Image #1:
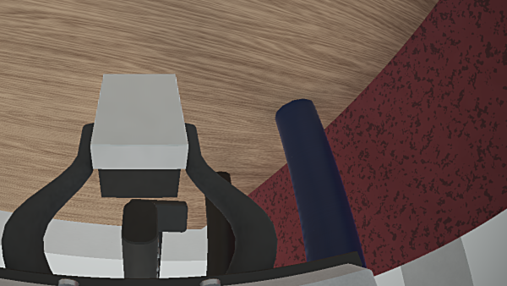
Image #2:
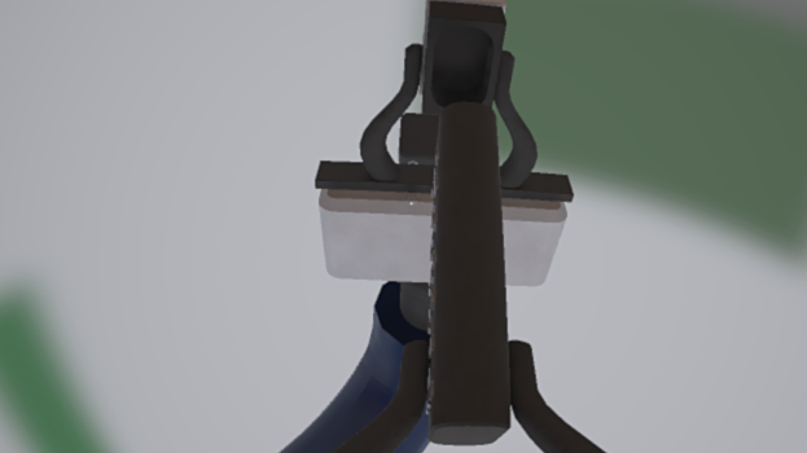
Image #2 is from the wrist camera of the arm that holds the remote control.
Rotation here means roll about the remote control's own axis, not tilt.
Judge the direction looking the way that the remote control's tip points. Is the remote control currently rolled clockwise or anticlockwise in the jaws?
Clockwise
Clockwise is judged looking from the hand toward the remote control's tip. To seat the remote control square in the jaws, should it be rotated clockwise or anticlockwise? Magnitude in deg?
Anticlockwise, 7°
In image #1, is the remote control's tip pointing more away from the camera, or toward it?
Toward
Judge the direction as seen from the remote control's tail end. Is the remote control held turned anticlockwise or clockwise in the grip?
Clockwise
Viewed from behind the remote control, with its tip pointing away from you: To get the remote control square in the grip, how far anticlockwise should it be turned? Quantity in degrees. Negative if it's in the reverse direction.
+7
